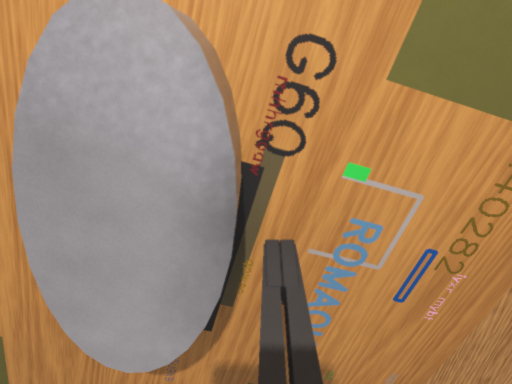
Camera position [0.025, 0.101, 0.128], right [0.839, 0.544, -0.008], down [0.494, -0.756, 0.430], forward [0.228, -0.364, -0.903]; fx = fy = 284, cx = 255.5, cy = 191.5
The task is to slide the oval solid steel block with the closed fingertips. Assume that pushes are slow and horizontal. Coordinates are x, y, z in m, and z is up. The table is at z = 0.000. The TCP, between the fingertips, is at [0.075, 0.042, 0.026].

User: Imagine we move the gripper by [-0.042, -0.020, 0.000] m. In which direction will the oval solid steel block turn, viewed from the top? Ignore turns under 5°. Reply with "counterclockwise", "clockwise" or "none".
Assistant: none

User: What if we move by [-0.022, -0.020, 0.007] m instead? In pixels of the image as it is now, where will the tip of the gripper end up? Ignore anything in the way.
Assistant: [211, 268]

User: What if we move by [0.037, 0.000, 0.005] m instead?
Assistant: [346, 292]

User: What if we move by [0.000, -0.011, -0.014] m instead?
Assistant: [264, 247]

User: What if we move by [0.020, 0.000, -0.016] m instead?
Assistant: [309, 248]
